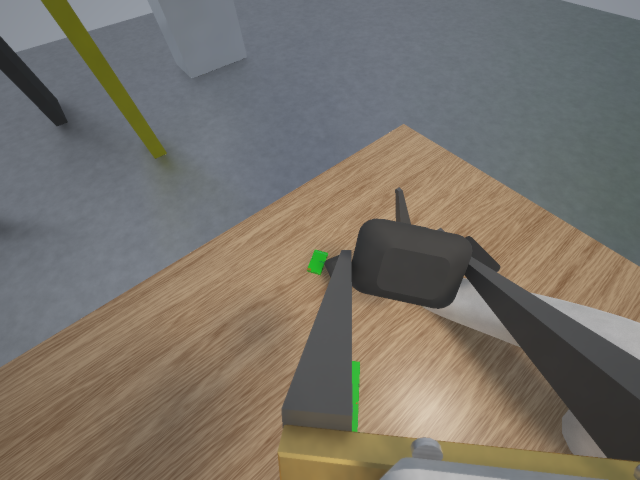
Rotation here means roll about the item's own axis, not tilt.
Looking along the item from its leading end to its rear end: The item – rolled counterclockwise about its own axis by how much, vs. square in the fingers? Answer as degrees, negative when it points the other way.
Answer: 11
